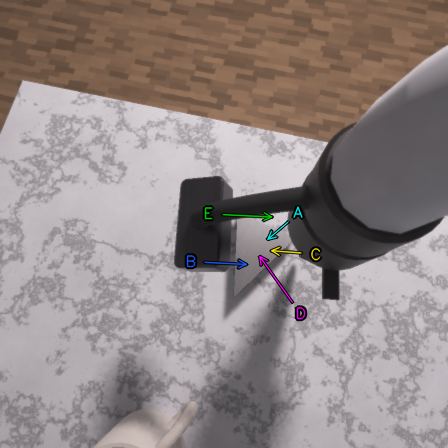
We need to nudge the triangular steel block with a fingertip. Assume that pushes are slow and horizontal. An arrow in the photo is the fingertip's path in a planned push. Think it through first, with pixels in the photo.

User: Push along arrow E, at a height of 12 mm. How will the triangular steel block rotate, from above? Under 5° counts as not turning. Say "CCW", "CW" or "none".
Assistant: Center of mass: (254, 250)
Path: (222, 214) to (271, 217)
Looking along the push, its line passes 38 mm left of the center of mass.
Pushing on the left turns it clockwise.
Answer: CW
